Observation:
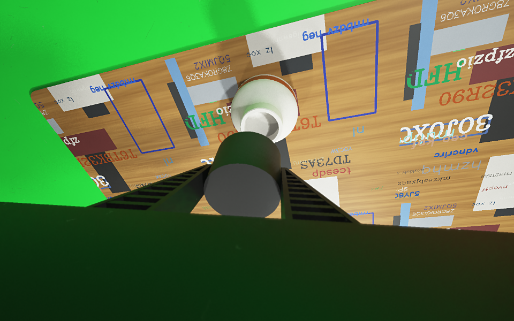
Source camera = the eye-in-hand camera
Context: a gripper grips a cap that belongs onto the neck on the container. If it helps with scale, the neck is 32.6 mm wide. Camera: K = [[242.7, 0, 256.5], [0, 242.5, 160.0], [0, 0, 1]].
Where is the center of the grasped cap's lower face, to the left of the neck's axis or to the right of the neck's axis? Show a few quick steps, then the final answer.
Leading end at (248, 159), neck at (261, 128)
Gap along the axis ≈ 46.7 mm
Pushed straight on, it lands at (256, 124)
Its miss has a component of 5.1 px to the left
Scale that way ≈ 1.33 px/mm
Offset = 5.1 / 1.33 = 3.8 mm
So: left
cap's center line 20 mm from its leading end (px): (244, 181)
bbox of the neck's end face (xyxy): [240, 108, 281, 146]
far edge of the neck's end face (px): (257, 145)
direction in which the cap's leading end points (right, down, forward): [0.08, -0.57, 0.82]
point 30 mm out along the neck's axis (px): (257, 149)
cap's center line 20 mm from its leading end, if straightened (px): (244, 180)
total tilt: 1°
